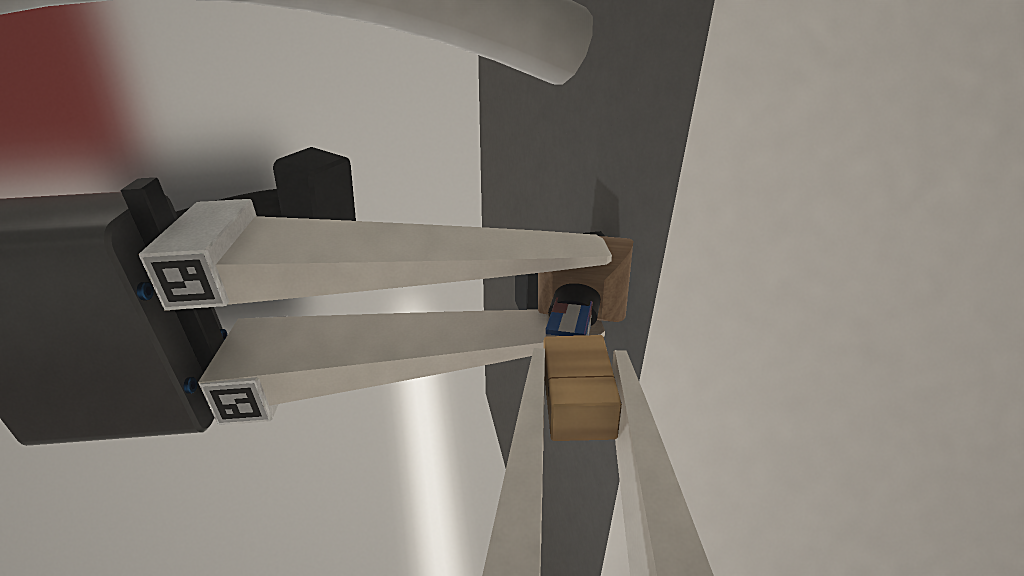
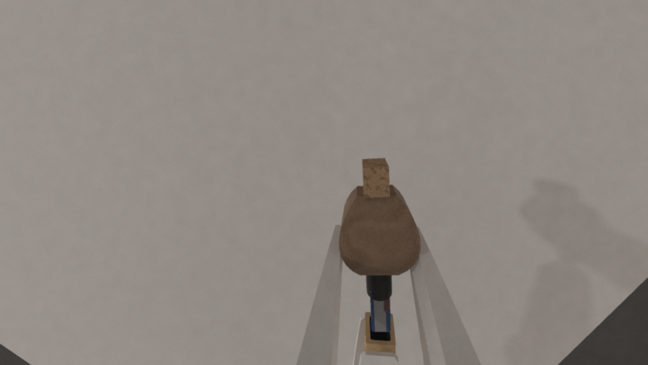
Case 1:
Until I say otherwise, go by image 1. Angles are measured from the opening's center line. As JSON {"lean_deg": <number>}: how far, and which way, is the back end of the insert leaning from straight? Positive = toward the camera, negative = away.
{"lean_deg": -6.1}
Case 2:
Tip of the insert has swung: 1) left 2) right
1
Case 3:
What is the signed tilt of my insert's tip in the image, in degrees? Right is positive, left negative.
-14.0°
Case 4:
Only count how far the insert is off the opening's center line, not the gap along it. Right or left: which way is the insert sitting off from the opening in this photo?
left
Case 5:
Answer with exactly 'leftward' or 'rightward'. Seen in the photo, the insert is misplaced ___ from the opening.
leftward
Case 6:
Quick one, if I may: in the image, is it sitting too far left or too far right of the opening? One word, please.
left
